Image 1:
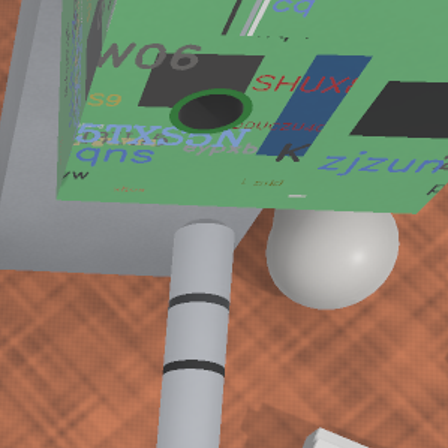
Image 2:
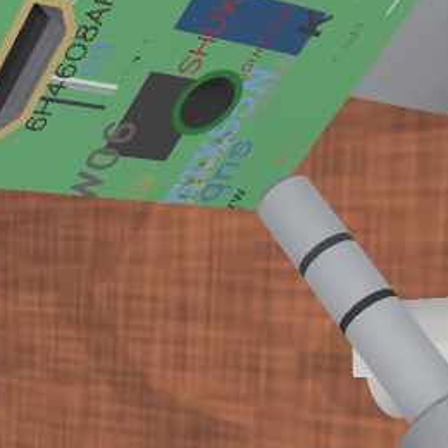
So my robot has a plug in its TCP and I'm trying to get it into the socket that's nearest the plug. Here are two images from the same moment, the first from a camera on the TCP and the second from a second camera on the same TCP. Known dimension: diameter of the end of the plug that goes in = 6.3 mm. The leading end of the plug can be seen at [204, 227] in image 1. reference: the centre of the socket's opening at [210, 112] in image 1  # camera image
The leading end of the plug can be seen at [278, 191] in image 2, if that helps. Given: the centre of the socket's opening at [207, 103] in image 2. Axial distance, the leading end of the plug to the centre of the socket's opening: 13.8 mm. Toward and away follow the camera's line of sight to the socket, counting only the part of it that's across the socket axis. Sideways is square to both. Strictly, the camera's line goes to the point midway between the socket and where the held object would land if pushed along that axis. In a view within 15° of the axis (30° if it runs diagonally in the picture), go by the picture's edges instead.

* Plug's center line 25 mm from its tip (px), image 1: [187, 444]
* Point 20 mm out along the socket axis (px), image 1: [211, 275]
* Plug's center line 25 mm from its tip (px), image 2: [415, 376]
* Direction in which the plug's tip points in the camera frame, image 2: [-0.48, -0.79, 0.39]
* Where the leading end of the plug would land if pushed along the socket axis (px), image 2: [212, 107]
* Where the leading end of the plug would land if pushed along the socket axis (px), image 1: [204, 117]

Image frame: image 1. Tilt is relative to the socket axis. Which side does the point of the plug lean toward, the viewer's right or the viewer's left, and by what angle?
The viewer's right, 4°

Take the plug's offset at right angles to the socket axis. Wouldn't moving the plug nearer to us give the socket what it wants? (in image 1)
Yes

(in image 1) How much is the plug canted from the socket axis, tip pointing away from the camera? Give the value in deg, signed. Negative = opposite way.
-2

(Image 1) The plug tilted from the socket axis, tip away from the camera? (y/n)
No
